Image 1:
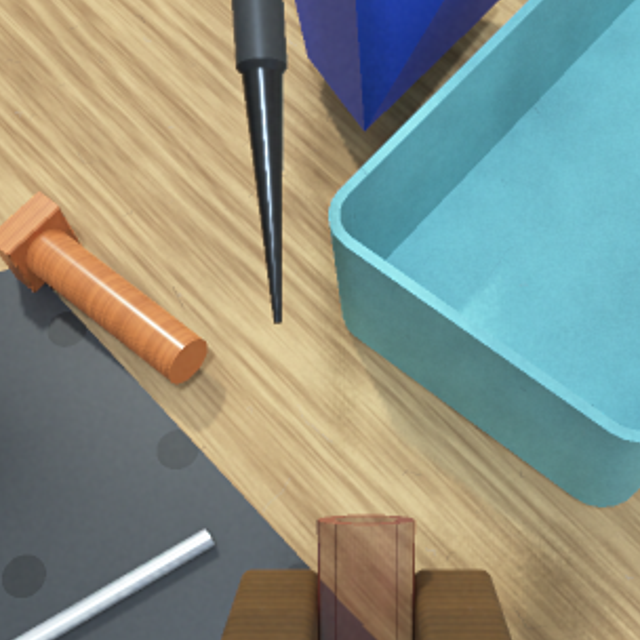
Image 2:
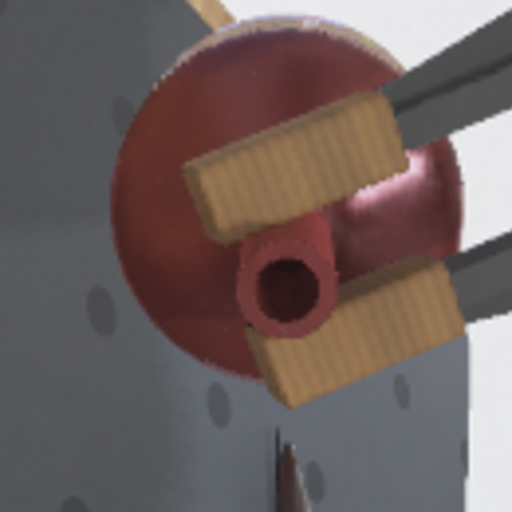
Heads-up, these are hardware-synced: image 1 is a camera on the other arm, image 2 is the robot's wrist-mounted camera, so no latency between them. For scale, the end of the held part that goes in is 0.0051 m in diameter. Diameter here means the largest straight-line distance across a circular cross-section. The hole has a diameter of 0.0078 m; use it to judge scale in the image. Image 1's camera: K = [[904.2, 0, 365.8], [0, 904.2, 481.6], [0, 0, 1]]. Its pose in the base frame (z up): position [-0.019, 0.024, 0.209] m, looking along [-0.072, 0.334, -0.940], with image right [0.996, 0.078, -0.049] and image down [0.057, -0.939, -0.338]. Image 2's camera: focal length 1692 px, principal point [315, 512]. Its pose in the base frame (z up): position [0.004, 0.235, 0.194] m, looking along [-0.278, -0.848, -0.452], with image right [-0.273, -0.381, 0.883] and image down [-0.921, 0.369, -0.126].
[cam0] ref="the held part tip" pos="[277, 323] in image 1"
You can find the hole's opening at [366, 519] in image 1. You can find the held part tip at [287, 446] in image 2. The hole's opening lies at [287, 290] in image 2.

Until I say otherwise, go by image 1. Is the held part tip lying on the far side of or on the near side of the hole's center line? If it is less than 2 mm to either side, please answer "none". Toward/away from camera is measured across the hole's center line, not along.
Far side
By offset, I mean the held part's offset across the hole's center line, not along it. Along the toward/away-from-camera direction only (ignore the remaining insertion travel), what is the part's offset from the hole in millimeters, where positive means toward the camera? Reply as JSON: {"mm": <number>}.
{"mm": -5}
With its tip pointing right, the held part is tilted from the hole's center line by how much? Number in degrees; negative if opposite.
3.3
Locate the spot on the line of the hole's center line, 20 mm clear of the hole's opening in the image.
[366, 354]
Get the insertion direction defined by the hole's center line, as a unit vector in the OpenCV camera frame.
[0.00, 1.00, 0.06]
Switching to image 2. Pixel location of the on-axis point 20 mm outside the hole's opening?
[286, 330]
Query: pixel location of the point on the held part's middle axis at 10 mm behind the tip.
[290, 480]
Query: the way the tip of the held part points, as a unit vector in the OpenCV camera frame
[-0.04, -0.38, 0.92]
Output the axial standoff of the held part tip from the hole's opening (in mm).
24
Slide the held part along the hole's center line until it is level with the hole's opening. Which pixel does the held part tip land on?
[288, 386]
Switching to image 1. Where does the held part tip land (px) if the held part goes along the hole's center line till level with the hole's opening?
[278, 516]
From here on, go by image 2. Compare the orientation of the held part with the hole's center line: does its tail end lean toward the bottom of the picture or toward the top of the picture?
Down
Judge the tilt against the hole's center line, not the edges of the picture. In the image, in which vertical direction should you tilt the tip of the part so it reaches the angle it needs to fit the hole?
Down
